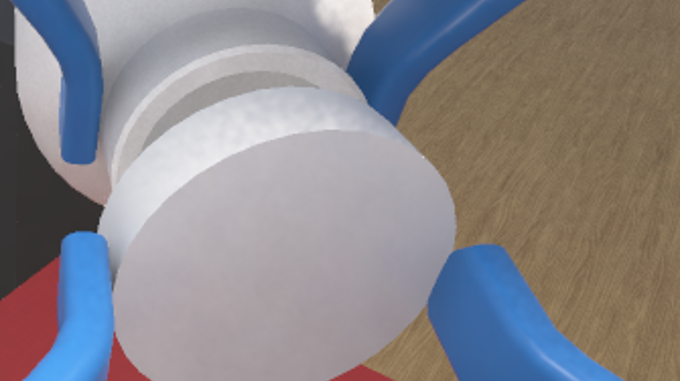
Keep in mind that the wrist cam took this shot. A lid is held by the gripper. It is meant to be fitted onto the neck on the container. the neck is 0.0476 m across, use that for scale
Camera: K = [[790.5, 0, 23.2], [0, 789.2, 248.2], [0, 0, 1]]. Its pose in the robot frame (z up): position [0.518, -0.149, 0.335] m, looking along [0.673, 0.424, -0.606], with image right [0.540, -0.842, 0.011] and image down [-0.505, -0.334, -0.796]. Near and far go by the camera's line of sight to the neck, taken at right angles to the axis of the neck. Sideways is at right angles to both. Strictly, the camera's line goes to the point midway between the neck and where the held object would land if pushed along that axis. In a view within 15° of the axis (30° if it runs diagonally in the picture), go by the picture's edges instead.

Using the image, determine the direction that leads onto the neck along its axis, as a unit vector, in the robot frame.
[0.83, 0.55, -0.04]
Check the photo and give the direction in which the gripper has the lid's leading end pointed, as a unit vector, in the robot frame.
[0.77, 0.64, 0.00]
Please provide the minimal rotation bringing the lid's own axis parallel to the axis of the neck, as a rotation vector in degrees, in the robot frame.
[-1, 2, -6]
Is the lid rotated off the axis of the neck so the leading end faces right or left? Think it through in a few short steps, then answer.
Leading end at (252, 232)
10 mm back along its center line: (275, 270)
If it were straight, that would be at (268, 268)
The difference has a component of 5.1 px right
At about 6.69 px/mm, that's 5.1 / 6.69 = 0.8 mm
Its rear end leans asin(0.8 / 10) = 5° that way, so its leading end points left
Final answer: left
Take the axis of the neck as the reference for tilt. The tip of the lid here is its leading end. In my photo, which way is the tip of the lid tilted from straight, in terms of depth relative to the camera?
Toward the camera
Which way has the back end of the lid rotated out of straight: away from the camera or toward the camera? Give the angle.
Away from the camera, 5°
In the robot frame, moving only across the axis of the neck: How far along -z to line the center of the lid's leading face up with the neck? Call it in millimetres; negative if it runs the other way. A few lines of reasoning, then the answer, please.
Move right ≈ 2.8 mm, along [0.49, -0.71, 0.50]
Move to the far side ≈ -0.5 mm, along [0.25, -0.43, -0.87]
z: 2.8 × 0.5 + -0.5 × -0.87 = 1.8 mm
Final answer: -1.8
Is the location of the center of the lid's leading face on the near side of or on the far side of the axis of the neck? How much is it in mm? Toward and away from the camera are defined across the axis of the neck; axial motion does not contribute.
far side, 0.5 mm
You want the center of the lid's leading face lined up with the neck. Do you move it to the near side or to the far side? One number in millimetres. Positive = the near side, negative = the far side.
0.5
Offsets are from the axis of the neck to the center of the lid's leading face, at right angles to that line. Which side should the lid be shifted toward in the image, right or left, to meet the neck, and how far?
Right, 2.8 mm
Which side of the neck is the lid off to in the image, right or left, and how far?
Left, 2.8 mm
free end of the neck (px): (242, 172)
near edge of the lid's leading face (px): (195, 111)
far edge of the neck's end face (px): (283, 260)
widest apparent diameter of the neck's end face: 263 px
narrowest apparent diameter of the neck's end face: 210 px
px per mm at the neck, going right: 5.7
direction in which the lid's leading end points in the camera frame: [-0.12, -0.60, 0.79]
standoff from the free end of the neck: 16.8 mm
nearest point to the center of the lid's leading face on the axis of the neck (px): (267, 223)
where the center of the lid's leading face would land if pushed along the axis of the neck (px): (229, 181)
